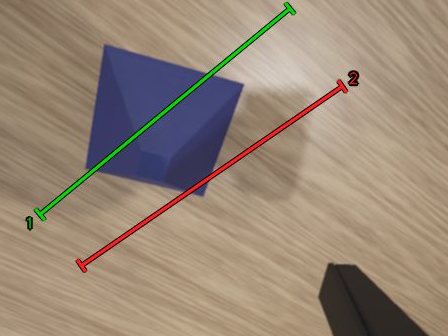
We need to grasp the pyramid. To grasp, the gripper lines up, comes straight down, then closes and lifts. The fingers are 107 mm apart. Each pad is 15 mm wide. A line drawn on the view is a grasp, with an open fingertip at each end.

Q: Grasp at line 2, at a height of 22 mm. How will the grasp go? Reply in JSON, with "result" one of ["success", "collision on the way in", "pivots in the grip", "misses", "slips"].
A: {"result": "slips"}
